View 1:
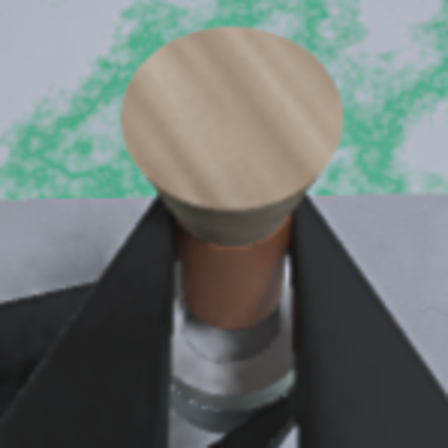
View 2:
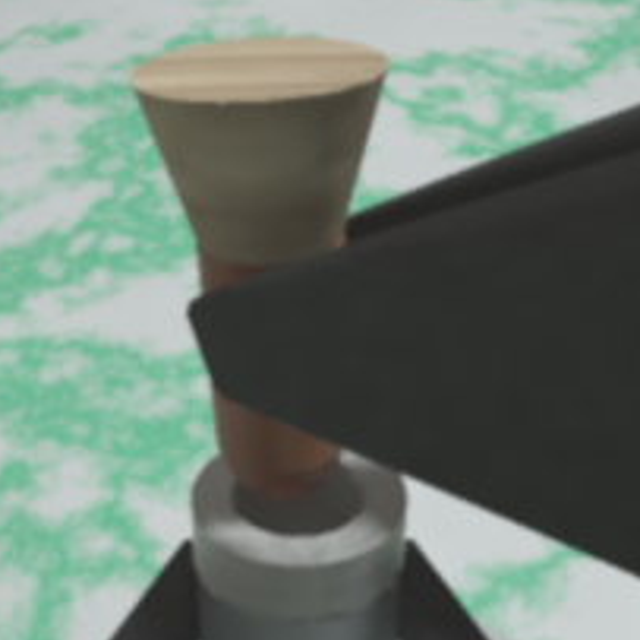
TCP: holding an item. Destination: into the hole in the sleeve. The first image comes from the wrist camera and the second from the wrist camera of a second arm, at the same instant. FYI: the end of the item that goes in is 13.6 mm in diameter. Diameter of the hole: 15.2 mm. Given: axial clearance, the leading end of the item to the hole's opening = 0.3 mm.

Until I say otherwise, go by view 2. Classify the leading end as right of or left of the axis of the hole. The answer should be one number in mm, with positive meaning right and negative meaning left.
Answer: -1.6
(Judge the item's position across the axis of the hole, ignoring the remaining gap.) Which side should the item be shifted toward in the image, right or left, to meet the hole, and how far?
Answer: Right, 1.6 mm
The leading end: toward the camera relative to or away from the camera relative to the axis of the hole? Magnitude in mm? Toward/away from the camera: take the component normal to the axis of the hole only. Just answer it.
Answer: away, 1.4 mm
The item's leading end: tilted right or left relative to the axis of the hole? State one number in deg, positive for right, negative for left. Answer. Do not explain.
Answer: 3
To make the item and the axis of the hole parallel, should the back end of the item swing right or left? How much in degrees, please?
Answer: right, 3°
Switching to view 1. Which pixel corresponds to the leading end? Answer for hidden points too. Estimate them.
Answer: [232, 301]
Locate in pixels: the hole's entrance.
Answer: [231, 315]
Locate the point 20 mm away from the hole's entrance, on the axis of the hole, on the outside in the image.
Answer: [231, 261]
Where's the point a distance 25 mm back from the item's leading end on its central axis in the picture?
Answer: [232, 221]
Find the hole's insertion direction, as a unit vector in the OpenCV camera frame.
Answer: [0.01, 0.47, 0.88]
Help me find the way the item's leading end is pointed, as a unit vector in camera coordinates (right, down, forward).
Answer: [0.02, 0.51, 0.86]
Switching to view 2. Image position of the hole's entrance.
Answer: [299, 493]
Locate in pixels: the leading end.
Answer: [285, 484]
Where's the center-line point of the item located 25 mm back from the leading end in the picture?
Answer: [273, 294]
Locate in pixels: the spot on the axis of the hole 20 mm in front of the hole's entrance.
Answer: [299, 346]
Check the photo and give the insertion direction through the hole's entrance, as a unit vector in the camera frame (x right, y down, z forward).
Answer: [0.00, 0.77, 0.63]
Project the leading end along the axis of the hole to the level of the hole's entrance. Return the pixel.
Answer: [285, 486]
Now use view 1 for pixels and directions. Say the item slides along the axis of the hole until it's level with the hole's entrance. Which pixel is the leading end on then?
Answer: [232, 302]
